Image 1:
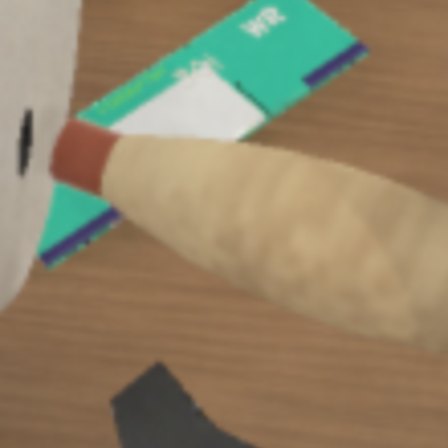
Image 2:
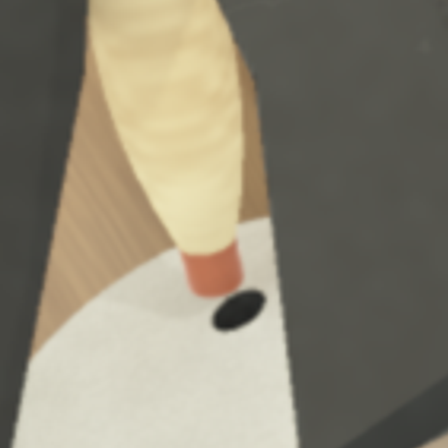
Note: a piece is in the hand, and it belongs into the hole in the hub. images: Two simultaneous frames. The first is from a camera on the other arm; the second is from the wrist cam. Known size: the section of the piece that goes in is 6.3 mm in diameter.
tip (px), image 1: (63, 149)
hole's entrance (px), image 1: (25, 142)
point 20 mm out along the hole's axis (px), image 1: (235, 166)
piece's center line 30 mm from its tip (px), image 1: (360, 253)
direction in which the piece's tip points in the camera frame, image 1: [-0.89, -0.37, 0.28]
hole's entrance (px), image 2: (238, 310)
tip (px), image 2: (216, 281)
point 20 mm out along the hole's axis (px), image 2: (154, 162)
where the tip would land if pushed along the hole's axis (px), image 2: (230, 306)
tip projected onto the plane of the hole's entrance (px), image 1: (28, 145)
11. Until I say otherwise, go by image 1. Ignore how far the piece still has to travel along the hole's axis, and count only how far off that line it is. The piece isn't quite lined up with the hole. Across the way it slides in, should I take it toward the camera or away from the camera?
toward
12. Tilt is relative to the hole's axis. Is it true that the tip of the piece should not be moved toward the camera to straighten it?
No
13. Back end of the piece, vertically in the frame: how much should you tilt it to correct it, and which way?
12°, up
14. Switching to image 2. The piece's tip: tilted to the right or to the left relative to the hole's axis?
left
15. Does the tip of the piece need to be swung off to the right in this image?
Yes.
